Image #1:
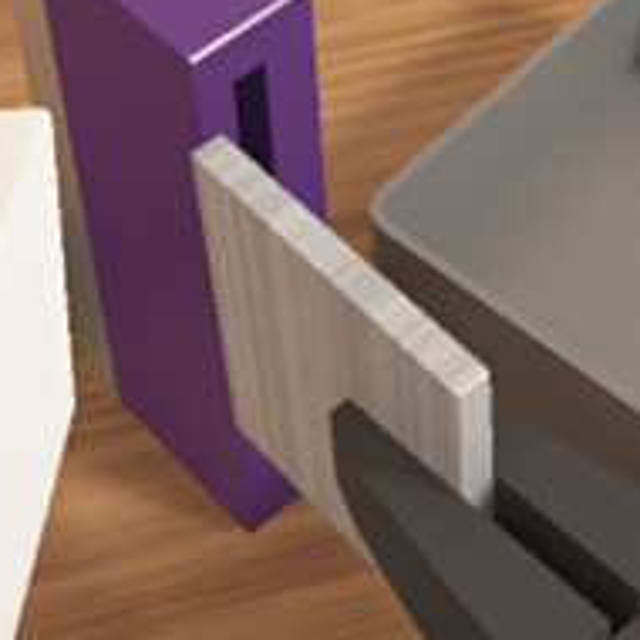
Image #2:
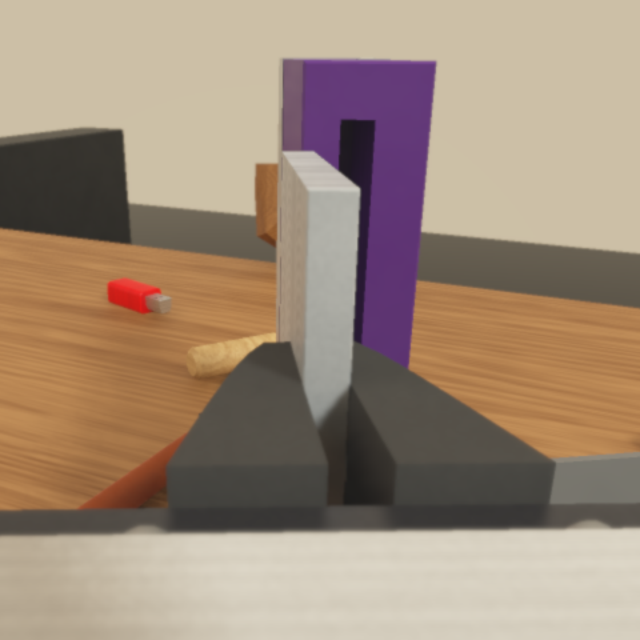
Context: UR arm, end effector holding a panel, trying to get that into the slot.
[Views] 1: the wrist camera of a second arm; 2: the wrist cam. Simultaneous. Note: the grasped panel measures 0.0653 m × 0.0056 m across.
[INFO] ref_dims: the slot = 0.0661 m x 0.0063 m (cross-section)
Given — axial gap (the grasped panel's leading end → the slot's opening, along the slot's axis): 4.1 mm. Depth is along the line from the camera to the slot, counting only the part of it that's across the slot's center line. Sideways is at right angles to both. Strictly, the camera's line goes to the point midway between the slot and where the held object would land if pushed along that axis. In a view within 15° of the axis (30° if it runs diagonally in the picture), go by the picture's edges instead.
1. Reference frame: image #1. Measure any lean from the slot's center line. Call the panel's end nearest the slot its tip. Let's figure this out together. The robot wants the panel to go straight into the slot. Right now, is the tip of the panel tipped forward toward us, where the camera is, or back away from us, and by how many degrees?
Back away from us, 3 degrees.

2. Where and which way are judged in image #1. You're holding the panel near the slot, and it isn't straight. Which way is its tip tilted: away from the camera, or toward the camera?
away

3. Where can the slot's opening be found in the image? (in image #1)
[263, 215]

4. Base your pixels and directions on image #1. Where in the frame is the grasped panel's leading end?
[229, 288]

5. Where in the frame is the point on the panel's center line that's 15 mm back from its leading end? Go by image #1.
[288, 345]

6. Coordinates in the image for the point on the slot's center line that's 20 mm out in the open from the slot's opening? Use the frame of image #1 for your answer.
[347, 289]

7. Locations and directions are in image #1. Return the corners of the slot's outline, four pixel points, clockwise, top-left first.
[232, 82], [265, 61], [290, 330], [261, 352]

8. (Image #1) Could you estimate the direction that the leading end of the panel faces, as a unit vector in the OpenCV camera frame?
[-0.64, -0.44, 0.63]

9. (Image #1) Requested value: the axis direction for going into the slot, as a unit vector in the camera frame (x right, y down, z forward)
[-0.67, -0.46, 0.59]

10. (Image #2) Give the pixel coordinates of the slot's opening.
[348, 298]

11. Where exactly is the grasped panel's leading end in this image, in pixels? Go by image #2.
[294, 329]

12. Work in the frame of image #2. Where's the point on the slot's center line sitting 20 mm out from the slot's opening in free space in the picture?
[367, 333]

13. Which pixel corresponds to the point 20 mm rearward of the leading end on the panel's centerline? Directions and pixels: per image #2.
[301, 363]

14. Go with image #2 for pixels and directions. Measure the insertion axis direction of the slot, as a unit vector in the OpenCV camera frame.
[-0.06, -0.42, 0.91]

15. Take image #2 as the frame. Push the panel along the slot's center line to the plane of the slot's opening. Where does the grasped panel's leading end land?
[292, 322]

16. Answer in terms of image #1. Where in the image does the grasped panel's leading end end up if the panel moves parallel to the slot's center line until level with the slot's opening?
[212, 272]

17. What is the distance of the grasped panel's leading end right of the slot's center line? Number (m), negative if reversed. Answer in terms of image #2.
-0.0119

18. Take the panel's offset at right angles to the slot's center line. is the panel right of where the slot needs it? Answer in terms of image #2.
no
